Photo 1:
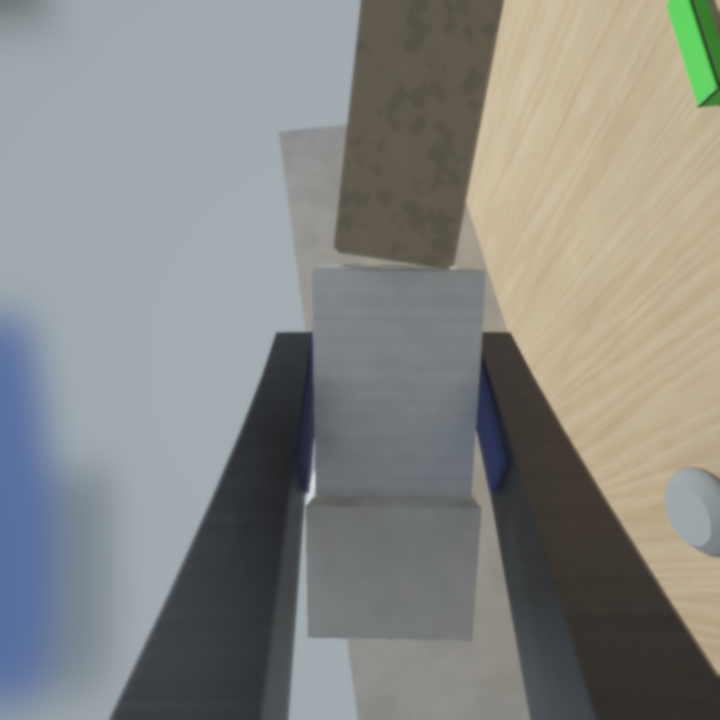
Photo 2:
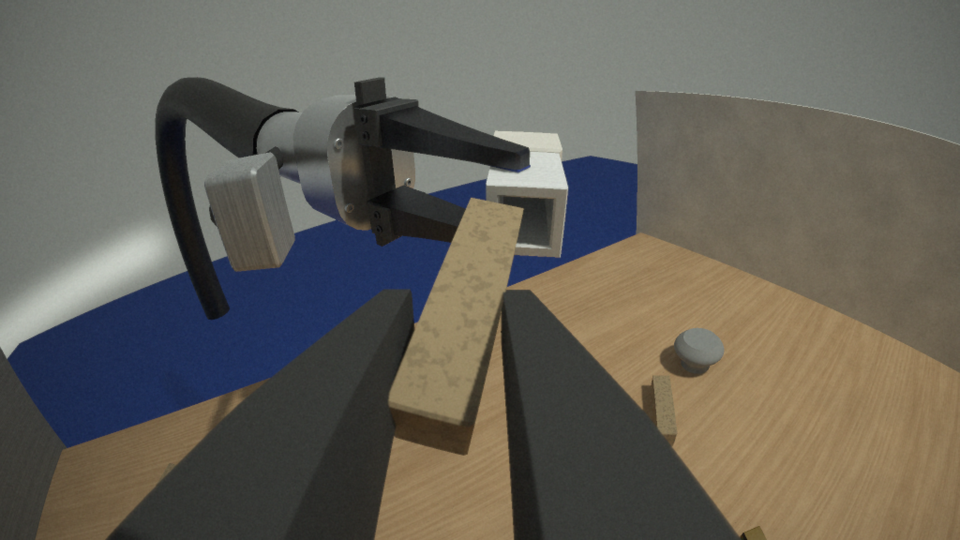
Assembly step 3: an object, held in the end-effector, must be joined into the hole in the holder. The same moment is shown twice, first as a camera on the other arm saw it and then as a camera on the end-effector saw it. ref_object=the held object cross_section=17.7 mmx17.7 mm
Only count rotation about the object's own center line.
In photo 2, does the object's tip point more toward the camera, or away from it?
away
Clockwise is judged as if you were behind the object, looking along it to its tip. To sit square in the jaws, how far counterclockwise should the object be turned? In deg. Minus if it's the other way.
6
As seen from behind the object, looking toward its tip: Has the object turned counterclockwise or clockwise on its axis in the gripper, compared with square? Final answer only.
clockwise
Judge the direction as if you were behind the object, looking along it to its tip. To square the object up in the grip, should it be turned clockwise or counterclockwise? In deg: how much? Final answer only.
6° counterclockwise
